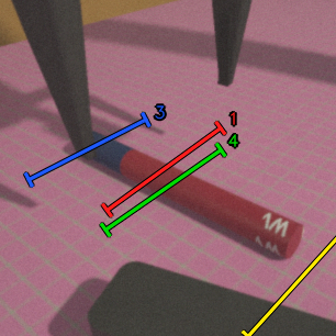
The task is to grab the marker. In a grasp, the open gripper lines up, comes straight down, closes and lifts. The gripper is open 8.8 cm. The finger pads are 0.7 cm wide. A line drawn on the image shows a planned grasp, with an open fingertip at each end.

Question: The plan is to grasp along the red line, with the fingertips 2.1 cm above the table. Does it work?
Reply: No
